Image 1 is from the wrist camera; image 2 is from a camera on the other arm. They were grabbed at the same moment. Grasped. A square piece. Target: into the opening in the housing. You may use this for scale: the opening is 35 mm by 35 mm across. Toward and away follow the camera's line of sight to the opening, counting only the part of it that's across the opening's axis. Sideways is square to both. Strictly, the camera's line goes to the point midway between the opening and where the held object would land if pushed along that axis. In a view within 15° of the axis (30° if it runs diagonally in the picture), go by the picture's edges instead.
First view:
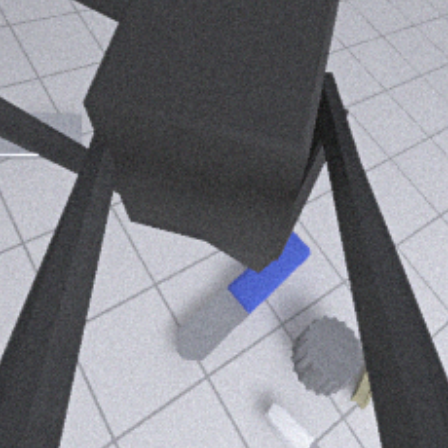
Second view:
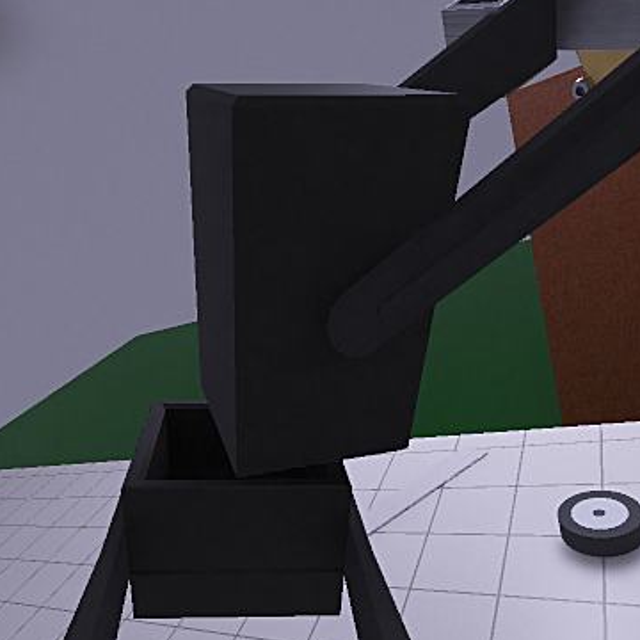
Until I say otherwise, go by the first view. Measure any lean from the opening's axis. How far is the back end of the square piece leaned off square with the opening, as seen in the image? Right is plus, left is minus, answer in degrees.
-8.7°

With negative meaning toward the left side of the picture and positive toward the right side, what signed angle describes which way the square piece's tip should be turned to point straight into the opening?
-8.7°

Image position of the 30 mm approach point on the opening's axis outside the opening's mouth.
(268, 88)

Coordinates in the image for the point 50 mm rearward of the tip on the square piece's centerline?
(223, 65)

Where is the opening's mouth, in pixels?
(245, 135)

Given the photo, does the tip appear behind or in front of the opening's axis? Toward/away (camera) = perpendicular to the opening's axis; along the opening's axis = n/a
In front

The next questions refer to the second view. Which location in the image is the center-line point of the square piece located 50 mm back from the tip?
(309, 165)

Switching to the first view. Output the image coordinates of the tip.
(222, 171)

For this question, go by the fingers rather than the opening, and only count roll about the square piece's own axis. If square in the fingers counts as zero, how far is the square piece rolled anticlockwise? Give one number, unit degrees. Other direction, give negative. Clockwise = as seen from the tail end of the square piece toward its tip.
-14.8

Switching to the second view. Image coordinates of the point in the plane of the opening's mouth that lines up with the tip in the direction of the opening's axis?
(294, 437)

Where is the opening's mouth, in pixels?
(237, 436)

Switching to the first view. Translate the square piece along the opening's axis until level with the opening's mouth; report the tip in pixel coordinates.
(220, 176)

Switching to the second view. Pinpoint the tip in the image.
(295, 419)

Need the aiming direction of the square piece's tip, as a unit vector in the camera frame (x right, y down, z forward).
[-0.01, 0.84, 0.54]

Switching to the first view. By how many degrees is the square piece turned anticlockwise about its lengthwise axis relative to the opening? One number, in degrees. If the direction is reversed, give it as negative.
13.8

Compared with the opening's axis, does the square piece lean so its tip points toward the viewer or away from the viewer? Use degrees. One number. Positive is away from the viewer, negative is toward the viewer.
-1.1

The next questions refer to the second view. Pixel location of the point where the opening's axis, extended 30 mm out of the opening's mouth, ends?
(237, 297)
